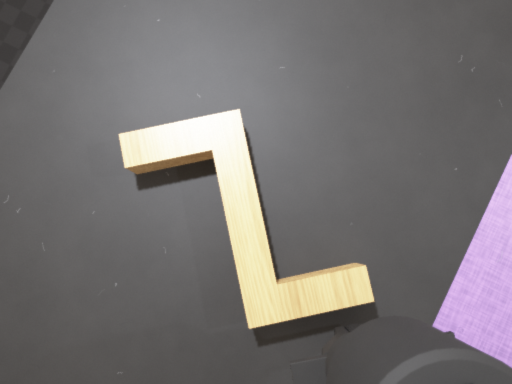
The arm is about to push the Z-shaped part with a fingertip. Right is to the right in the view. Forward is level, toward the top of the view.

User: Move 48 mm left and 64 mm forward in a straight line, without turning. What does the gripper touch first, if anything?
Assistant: The Z-shaped part
